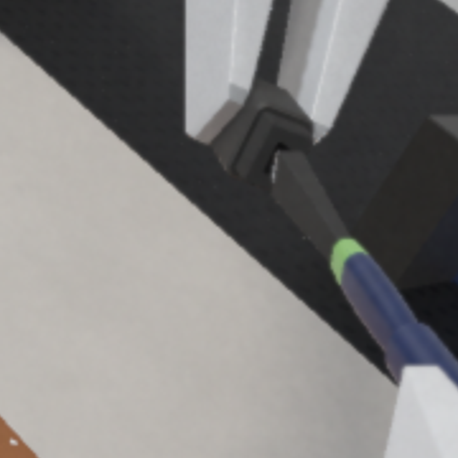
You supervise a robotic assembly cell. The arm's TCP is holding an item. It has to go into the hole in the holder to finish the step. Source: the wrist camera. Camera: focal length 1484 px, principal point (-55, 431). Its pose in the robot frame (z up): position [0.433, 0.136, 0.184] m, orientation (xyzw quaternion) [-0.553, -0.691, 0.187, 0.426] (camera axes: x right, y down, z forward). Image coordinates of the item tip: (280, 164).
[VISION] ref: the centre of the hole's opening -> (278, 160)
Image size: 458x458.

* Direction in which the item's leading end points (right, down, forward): [-0.03, -0.48, 0.87]
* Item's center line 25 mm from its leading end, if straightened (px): (319, 220)
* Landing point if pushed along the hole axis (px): (277, 160)
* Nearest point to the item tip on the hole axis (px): (281, 164)
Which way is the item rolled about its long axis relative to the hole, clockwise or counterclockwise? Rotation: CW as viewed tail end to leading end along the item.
Counterclockwise
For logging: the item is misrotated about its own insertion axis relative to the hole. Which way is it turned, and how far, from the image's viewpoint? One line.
counterclockwise 19 degrees
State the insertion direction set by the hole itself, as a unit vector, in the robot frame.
[-0.99, 0.00, -0.15]
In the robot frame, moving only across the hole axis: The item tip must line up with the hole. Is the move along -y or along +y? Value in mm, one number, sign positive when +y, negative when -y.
+0.2
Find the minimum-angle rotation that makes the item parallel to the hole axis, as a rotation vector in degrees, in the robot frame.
[0, 0, 0]
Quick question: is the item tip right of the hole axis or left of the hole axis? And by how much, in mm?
0.2 mm left
